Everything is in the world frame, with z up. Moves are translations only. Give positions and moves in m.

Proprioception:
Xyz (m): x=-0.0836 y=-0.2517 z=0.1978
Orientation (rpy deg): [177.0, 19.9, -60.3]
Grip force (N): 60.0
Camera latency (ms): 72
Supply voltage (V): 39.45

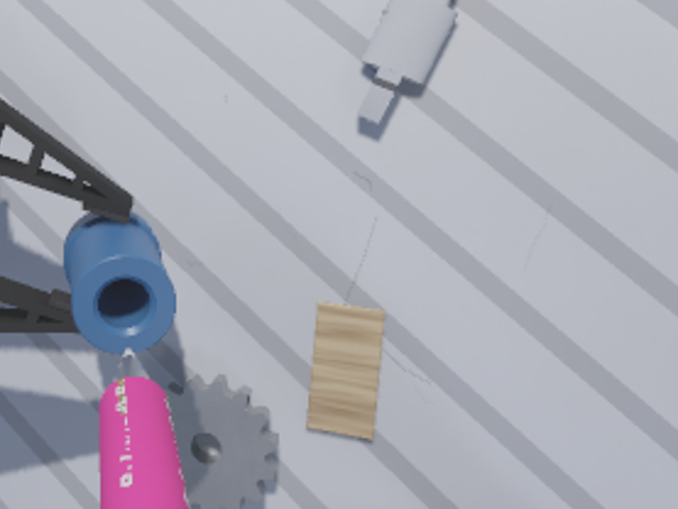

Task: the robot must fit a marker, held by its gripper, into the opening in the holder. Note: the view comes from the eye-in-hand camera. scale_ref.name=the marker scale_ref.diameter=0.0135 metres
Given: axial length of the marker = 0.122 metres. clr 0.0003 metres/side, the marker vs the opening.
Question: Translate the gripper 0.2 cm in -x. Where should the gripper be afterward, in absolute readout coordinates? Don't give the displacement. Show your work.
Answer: Now at x=-0.0836 y=-0.2517 z=0.1978
Move by x=-0.0020 y=0.0000 z=0.0000
x: -0.0836 - 0.0020 = -0.0856
y: -0.2517 + 0.0000 = -0.2517
z: 0.1978 + 0.0000 = 0.1978
Answer: x=-0.0856 y=-0.2517 z=0.1978
